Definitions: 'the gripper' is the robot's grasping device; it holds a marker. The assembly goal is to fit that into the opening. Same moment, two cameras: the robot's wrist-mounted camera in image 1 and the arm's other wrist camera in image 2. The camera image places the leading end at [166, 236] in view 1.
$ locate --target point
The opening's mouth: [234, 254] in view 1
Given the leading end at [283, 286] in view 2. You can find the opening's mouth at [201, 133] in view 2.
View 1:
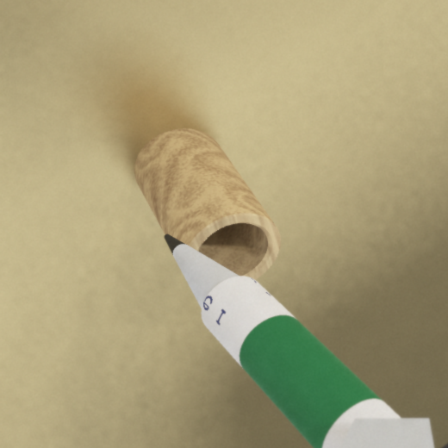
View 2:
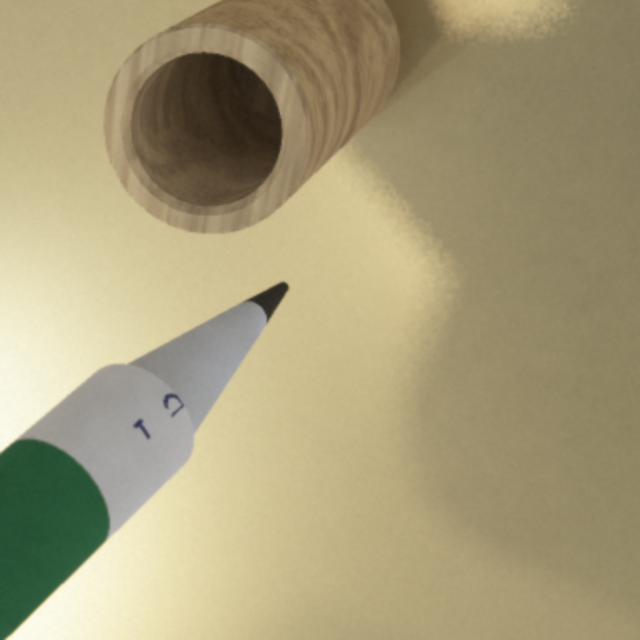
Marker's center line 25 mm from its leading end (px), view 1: [219, 290]
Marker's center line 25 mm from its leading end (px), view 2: [168, 391]
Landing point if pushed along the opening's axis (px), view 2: [288, 281]
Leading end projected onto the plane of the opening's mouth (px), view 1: [164, 231]
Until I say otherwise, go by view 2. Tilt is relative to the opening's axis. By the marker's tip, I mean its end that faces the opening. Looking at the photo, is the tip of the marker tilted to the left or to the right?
To the right.
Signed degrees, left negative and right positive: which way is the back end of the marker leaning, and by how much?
-9°
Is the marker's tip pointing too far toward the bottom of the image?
No
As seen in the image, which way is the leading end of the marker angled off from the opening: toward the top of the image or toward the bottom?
top
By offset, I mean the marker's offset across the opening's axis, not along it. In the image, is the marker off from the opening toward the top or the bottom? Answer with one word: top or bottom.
bottom
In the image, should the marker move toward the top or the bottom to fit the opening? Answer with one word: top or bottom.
top
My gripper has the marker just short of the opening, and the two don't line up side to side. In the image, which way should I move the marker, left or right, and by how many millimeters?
Left, 12.7 mm
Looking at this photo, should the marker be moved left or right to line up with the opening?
It should be moved left.
